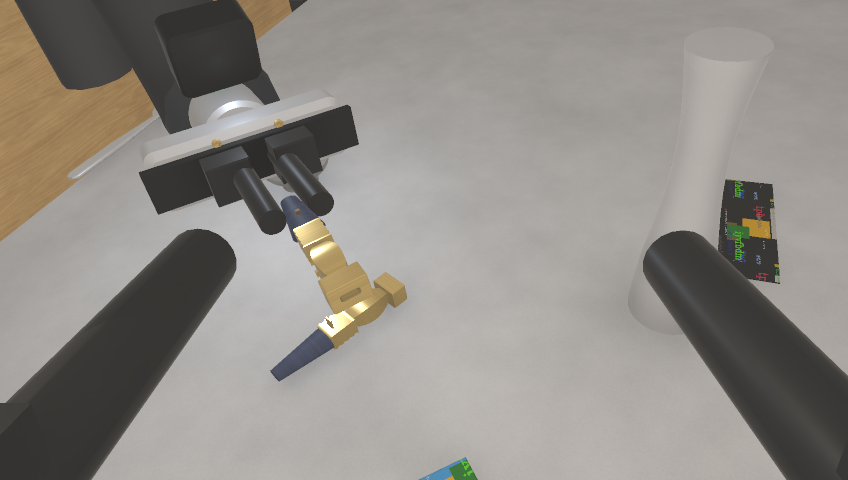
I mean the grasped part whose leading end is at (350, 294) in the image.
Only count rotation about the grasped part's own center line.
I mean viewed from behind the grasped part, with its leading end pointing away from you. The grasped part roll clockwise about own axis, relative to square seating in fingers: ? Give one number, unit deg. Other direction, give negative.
5
